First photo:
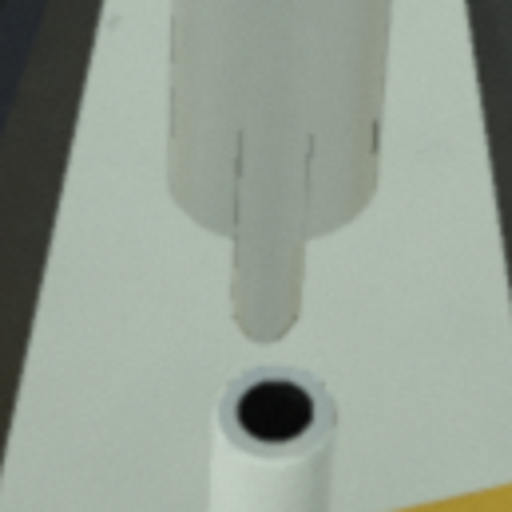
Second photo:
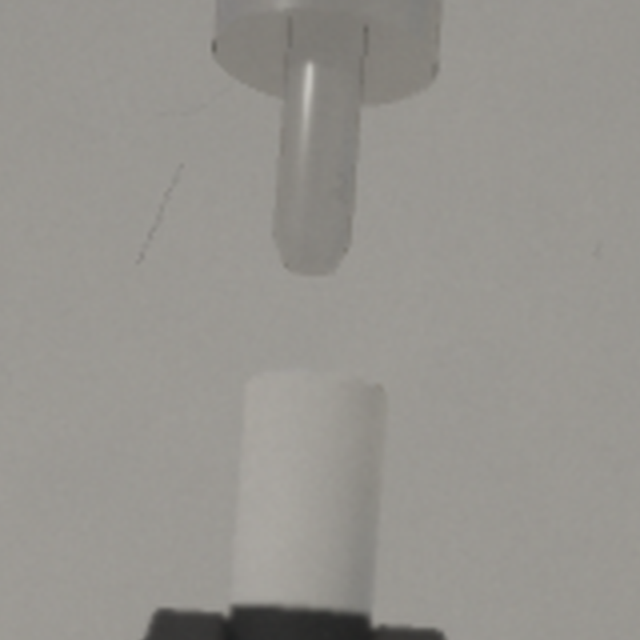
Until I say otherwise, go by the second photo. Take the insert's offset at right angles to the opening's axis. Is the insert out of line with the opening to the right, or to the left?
left
